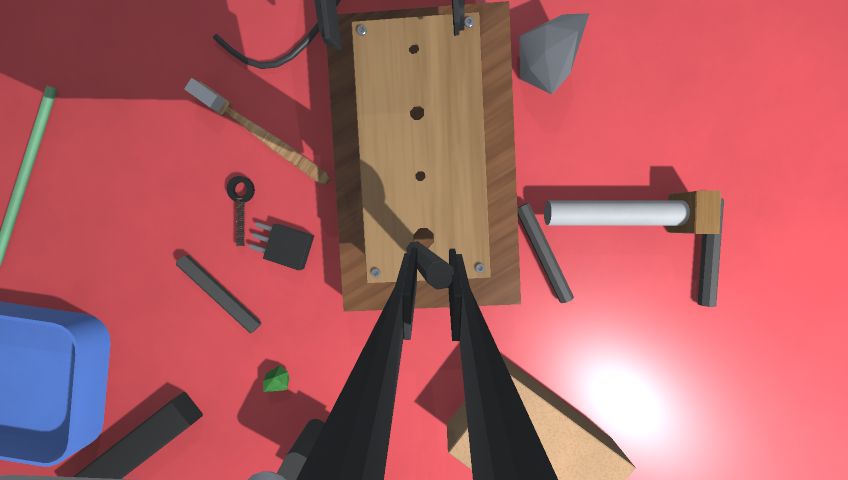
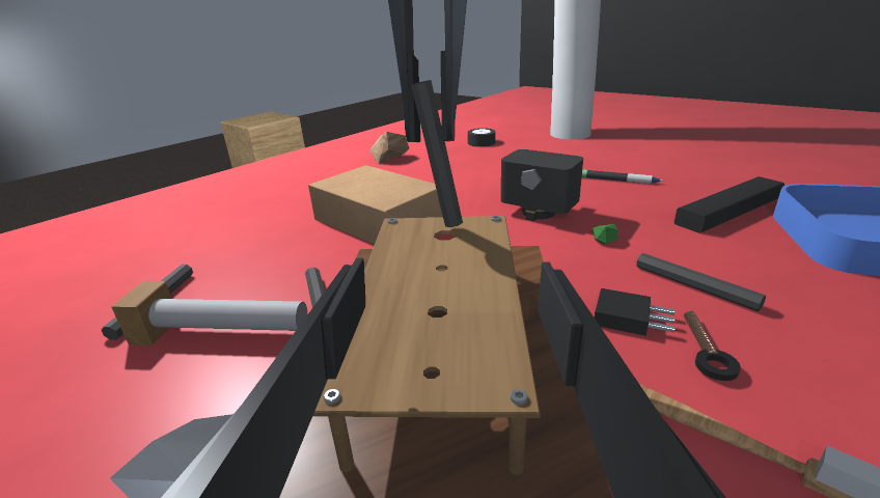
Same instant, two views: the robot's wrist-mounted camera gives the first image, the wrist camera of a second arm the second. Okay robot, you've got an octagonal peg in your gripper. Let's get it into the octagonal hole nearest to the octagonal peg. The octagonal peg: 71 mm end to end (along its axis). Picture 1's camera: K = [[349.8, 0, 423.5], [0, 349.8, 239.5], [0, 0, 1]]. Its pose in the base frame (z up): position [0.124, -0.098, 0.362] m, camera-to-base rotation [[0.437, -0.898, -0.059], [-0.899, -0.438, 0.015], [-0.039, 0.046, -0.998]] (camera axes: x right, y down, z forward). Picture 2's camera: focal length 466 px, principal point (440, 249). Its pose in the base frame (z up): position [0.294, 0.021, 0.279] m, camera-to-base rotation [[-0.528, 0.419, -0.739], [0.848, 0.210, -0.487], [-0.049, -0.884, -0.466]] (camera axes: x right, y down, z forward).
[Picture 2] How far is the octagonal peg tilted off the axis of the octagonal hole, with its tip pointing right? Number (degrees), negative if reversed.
10

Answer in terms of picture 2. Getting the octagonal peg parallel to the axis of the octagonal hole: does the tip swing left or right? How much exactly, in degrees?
Left, 10°

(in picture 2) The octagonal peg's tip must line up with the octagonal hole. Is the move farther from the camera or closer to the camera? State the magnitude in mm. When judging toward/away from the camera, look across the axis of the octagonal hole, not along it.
Closer, 6 mm

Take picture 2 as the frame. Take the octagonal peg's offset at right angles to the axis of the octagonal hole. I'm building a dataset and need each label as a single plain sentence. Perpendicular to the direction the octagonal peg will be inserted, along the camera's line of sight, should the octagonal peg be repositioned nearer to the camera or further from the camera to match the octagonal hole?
It should be repositioned nearer to the camera.

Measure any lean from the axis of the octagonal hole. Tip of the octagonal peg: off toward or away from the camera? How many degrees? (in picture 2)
Toward, 4°

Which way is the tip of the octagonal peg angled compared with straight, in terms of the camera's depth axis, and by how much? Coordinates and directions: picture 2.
Toward the camera, 4°
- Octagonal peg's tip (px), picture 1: (415, 250)
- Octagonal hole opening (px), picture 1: (423, 238)
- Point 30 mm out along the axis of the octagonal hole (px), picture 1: (420, 240)
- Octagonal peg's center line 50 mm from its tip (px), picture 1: (430, 265)
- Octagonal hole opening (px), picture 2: (445, 235)
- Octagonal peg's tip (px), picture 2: (453, 223)
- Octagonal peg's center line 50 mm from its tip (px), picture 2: (431, 127)
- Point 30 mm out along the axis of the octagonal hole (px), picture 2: (442, 179)
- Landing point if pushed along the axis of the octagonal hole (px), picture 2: (454, 229)
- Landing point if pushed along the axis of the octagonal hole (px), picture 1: (415, 249)
